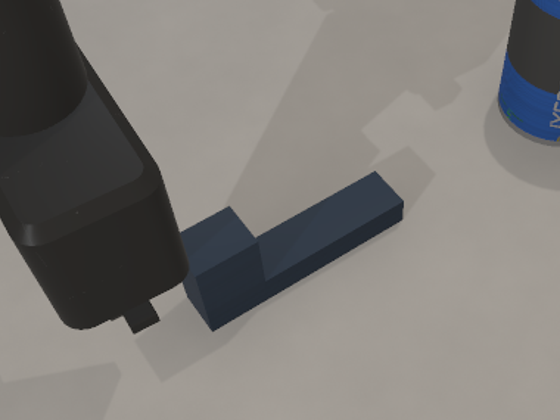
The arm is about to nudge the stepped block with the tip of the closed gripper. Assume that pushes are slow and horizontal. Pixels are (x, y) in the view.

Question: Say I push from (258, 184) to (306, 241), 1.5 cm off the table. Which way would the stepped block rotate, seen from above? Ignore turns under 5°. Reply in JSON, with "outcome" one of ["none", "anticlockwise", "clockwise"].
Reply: {"outcome": "clockwise"}
